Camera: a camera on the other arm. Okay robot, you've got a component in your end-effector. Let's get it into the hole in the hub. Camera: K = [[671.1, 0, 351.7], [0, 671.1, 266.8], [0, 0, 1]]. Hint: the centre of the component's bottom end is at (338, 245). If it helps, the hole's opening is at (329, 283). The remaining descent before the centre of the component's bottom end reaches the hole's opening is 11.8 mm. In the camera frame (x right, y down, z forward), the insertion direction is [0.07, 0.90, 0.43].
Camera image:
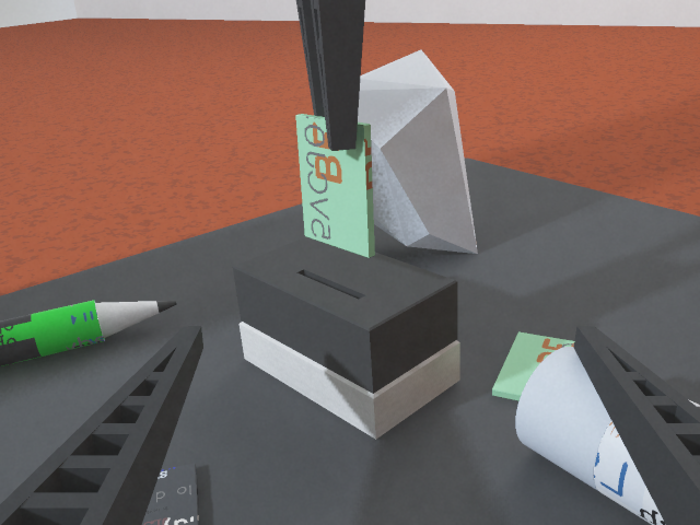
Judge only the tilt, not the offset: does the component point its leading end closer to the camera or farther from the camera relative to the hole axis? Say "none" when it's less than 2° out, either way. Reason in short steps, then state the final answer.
Leading end at (338, 245)
20 mm back along its center line: (334, 168)
If it were straight, that would be at (332, 169)
The difference has a component of 1.1 px farther from the camera
At about 1.21 px/mm, that's 1.1 / 1.21 = 0.9 mm
Its back end leans asin(0.9 / 20) = 3° that way, so its leading end points closer to the camera
=> Closer
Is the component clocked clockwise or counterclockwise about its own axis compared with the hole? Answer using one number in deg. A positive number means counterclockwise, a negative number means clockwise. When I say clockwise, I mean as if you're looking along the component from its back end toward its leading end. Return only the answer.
0
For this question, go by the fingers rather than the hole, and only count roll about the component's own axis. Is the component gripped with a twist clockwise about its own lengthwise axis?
No
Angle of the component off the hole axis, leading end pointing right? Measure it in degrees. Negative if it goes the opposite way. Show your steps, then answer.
Leading end at (338, 245)
20 mm back along its center line: (334, 168)
If it were straight, that would be at (332, 169)
The difference has a component of 1.9 px right
At about 4.13 px/mm, that's 1.9 / 4.13 = 0.5 mm
Its back end leans asin(0.5 / 20) = 1° that way, so its leading end points left
=> -1
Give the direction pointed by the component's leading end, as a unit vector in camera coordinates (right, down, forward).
[0.04, 0.92, 0.38]
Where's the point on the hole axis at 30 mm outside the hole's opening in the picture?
(320, 174)
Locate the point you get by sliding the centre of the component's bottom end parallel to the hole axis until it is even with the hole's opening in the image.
(341, 287)
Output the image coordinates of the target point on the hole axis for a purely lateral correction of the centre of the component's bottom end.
(326, 242)
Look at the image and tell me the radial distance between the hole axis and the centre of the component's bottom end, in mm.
4.1
